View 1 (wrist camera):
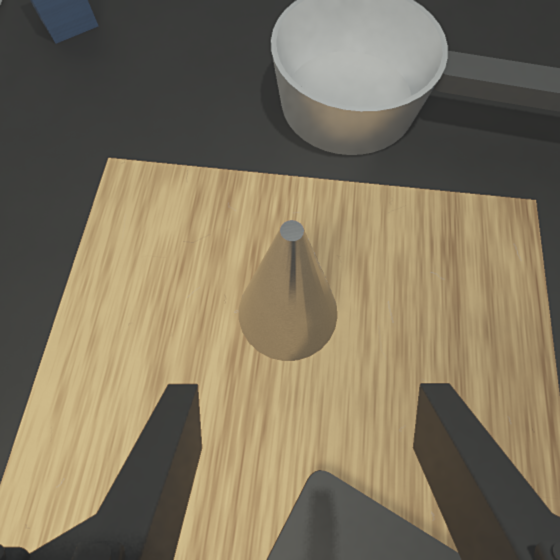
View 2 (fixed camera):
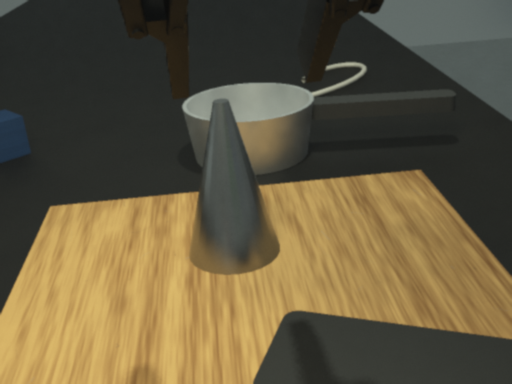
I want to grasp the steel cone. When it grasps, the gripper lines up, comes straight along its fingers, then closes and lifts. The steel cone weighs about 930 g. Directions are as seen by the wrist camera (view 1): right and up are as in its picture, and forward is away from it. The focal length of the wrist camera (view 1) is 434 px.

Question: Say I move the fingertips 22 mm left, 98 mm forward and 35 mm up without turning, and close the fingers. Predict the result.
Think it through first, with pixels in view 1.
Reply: Open fingertips: [191, 281] and [306, 280]
Their height above the table: 61 mm
Way in: a finger hits the steel cone at [309, 270].
Answer: A finger hits the steel cone on the way in.
